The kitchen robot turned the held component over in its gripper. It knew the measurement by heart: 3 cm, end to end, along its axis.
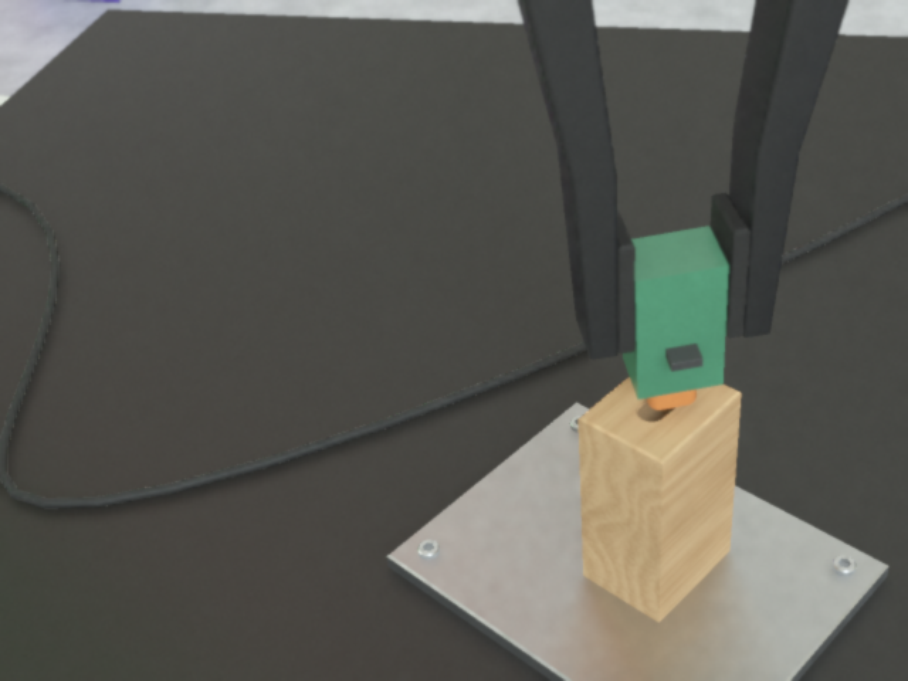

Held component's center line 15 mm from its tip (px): (672, 329)
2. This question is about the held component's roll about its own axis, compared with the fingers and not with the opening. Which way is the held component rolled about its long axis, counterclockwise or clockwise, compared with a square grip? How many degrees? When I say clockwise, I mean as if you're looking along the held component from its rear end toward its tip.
0.1° counterclockwise
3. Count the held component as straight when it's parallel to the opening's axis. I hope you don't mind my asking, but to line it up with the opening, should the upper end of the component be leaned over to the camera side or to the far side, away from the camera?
Far side
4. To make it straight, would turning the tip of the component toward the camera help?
Yes
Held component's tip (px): (672, 400)
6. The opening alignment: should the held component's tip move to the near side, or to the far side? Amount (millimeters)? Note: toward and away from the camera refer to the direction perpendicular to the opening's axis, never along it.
0 mm
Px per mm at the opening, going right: 6.4
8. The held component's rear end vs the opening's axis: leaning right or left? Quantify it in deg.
0.8° left
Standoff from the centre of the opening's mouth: 1 mm
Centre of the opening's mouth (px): (660, 404)
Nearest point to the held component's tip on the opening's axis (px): (660, 399)
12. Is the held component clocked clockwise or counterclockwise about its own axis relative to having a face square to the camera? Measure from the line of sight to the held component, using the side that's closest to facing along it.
Counterclockwise
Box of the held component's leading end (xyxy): [647, 391, 696, 410]
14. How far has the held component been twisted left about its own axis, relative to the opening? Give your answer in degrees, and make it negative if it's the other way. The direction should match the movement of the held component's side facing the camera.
38.8
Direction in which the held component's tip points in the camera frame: [0.11, 0.74, 0.67]
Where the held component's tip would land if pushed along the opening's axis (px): (671, 405)
